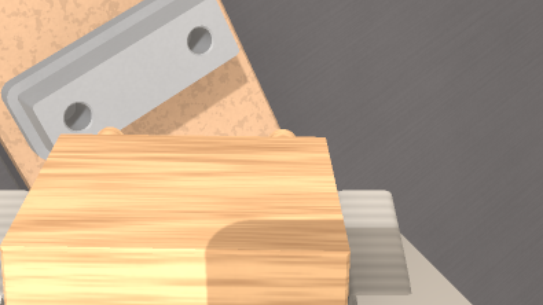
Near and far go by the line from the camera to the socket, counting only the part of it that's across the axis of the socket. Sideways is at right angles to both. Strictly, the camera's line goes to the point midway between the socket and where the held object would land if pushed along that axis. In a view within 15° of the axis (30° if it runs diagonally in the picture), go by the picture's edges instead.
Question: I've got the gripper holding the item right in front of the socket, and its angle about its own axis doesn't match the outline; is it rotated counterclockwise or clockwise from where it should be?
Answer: It's rotated 25.3° clockwise from where it should be.
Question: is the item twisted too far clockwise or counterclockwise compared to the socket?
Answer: clockwise
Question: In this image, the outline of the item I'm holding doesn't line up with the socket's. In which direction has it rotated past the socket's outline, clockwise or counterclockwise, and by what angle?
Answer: Clockwise, 25.3°.
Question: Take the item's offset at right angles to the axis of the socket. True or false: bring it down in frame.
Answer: False
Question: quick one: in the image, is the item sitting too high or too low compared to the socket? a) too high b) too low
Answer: b
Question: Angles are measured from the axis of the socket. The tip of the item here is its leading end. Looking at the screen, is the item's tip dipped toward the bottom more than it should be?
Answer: No
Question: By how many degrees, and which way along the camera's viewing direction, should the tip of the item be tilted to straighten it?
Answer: 22.2° toward the camera
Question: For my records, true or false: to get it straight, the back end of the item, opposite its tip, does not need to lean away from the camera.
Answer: False
